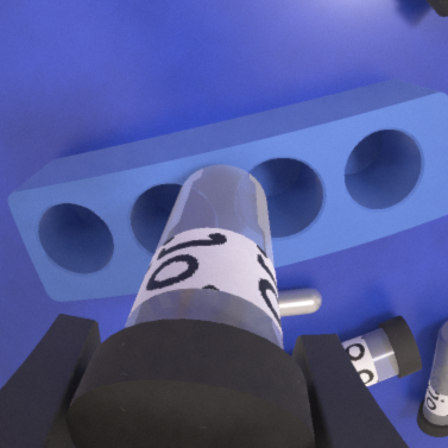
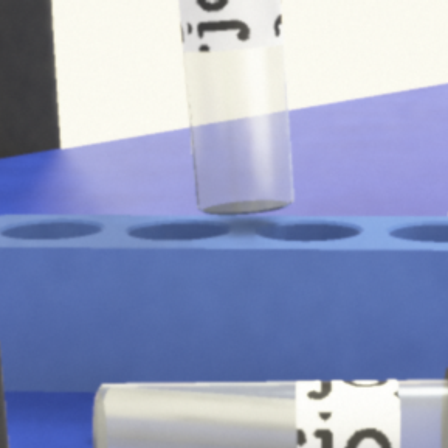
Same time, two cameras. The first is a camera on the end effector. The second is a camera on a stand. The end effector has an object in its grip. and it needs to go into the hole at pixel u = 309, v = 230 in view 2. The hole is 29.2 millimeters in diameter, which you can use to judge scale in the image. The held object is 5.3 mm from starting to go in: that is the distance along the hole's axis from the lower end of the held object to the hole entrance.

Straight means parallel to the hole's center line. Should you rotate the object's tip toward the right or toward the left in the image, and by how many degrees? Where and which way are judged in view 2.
Toward the left, 3°
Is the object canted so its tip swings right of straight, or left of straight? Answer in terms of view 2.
Right
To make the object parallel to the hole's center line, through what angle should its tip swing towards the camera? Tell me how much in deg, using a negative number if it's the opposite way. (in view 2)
-1
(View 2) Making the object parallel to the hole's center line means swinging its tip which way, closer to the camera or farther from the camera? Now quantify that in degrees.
1 degree farther
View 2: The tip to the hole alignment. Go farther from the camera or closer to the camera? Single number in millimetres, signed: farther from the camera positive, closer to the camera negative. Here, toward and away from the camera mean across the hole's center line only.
-7.5
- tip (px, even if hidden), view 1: (222, 205)
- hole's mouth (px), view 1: (280, 200)
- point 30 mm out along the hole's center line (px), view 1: (296, 244)
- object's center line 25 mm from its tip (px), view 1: (217, 243)
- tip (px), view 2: (245, 207)
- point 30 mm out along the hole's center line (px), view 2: (308, 119)
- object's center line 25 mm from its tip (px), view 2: (238, 115)
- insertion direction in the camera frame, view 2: [0.01, 0.91, 0.41]
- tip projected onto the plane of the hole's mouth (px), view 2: (246, 226)
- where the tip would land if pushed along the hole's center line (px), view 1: (222, 198)
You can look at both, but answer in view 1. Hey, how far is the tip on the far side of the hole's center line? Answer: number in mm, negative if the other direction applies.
-4.6
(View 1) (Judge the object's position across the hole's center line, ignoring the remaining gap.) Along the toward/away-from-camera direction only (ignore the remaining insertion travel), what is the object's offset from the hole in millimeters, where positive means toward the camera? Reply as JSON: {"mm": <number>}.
{"mm": 4.6}
